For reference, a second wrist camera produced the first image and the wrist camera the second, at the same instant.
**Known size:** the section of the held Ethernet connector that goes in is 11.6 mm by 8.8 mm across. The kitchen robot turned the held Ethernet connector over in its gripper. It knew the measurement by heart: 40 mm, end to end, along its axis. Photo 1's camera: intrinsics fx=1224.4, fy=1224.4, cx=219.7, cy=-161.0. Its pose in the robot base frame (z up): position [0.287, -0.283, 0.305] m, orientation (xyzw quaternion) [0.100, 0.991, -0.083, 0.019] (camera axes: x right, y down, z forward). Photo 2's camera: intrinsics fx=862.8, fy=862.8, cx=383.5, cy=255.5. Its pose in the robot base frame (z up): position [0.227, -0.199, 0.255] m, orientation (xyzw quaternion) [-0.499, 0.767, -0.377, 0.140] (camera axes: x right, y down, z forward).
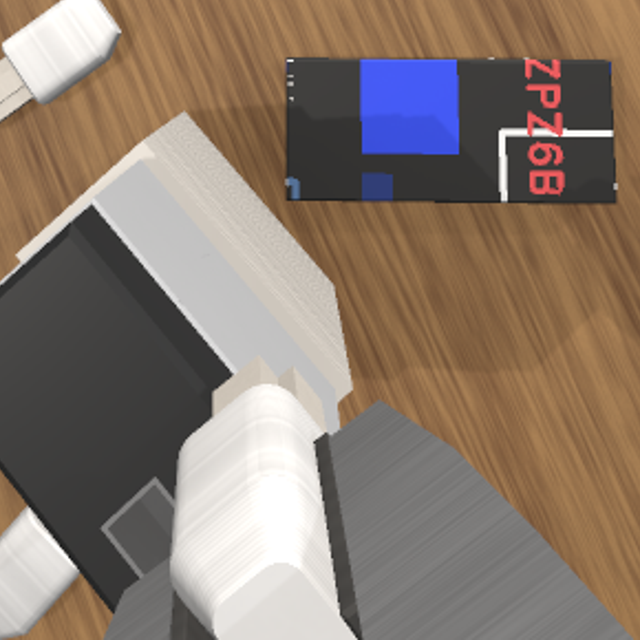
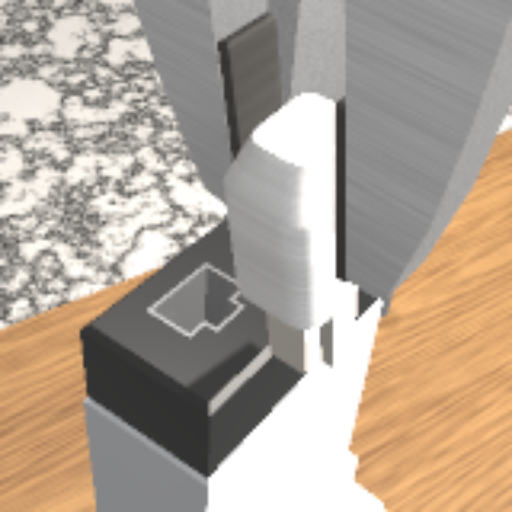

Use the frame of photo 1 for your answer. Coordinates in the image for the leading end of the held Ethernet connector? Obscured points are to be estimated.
x=268, y=413
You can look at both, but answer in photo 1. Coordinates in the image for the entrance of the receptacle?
x=166, y=550
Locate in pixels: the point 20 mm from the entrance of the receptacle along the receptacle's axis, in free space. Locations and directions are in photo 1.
x=145, y=637
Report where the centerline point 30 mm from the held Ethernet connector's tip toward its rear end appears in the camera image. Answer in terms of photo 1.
x=281, y=568
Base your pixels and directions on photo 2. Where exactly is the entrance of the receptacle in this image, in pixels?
x=198, y=298
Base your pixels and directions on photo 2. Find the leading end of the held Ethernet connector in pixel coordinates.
x=313, y=339
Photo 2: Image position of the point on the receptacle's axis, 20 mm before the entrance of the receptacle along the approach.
x=200, y=196
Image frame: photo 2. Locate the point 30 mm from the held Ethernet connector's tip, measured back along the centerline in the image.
x=308, y=190
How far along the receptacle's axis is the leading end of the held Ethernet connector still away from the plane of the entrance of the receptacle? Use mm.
1 mm
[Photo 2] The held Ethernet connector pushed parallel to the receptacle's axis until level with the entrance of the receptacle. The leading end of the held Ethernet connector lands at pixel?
x=312, y=345
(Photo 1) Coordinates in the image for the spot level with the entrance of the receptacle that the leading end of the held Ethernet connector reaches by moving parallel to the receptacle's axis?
x=268, y=409
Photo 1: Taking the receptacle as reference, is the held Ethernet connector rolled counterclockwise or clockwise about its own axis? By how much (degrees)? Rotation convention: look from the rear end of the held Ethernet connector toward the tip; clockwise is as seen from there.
Clockwise, 3°
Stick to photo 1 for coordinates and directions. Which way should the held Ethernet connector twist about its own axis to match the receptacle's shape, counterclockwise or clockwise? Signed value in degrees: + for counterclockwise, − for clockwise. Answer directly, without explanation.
3
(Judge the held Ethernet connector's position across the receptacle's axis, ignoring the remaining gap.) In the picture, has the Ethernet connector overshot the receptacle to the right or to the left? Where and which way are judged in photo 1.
It has overshot to the right.
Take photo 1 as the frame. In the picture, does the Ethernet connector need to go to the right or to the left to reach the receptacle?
It needs to go to the left.
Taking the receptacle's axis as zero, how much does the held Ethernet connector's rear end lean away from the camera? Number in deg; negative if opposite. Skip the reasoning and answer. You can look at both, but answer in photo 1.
8
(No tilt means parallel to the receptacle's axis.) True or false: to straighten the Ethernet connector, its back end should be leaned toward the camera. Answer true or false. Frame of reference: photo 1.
true
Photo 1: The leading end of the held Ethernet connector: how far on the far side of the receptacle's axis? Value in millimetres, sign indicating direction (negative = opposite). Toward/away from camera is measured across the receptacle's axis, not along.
-17
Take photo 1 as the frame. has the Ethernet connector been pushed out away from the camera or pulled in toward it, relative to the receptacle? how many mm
pulled in toward the camera, 17 mm
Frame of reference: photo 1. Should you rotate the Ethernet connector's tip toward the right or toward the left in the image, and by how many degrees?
Toward the right, 4°
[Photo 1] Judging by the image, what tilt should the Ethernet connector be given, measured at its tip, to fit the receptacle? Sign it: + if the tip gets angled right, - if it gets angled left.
4°
